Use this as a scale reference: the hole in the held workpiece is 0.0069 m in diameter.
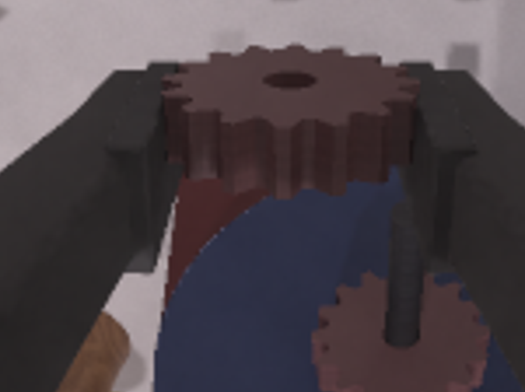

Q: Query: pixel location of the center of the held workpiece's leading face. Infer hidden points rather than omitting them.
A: (290, 143)
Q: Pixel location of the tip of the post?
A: (410, 213)
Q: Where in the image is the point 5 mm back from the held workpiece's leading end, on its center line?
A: (290, 107)
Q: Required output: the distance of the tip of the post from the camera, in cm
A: 13.3 cm
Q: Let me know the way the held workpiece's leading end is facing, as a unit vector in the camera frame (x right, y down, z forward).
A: [0.00, 0.97, 0.23]
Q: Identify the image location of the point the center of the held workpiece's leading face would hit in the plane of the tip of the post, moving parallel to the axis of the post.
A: (298, 262)
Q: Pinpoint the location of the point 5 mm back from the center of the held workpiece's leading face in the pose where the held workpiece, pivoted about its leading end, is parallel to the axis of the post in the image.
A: (288, 113)
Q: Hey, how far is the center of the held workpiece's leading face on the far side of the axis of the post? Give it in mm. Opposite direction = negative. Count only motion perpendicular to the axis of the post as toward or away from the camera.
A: -10.1
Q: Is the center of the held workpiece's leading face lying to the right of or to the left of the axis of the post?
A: Left
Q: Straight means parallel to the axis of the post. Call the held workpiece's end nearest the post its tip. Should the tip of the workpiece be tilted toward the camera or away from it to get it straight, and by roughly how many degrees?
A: Away from the camera, 19°
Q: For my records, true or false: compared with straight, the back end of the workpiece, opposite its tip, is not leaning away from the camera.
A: False
